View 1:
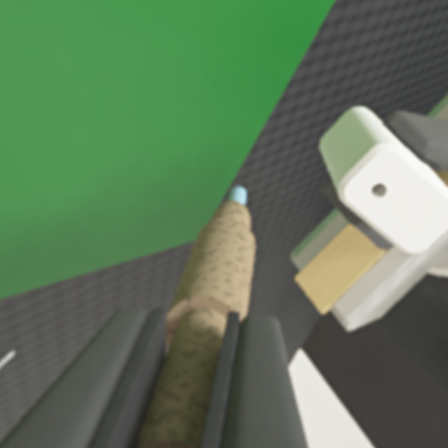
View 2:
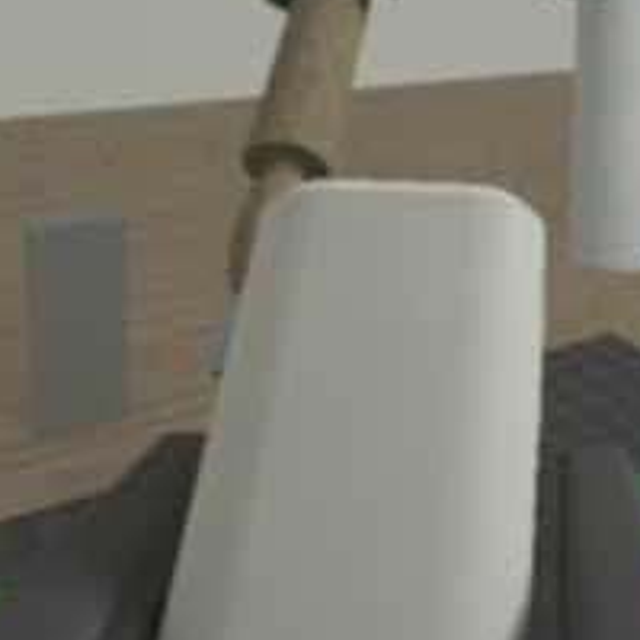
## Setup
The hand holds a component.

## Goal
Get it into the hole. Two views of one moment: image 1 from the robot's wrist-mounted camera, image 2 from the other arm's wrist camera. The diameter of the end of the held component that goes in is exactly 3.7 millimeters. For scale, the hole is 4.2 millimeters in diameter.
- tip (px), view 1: (238, 194)
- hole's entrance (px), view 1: (379, 190)
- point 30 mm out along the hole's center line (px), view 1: (417, 255)
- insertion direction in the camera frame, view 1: [-0.06, -0.26, 0.96]
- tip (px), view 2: (228, 376)
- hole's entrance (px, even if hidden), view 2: (410, 303)
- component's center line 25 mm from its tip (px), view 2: (281, 185)
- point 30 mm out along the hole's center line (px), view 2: (445, 26)
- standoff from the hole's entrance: 2.3 mm
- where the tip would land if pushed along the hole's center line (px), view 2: (223, 398)
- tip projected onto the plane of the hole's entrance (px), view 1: (238, 190)
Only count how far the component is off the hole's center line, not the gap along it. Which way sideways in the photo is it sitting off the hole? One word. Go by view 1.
left
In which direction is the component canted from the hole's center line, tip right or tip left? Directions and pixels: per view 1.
right
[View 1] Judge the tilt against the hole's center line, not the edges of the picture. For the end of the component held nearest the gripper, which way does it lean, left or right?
left
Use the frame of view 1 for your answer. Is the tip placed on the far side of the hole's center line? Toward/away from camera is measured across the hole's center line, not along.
no
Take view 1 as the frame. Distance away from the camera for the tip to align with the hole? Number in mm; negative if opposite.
10.2
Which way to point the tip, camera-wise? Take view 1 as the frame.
Toward the camera.
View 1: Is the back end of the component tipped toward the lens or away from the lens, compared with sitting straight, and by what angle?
Toward the lens, 5°
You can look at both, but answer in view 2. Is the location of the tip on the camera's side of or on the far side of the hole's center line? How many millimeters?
30.8 mm to the far side
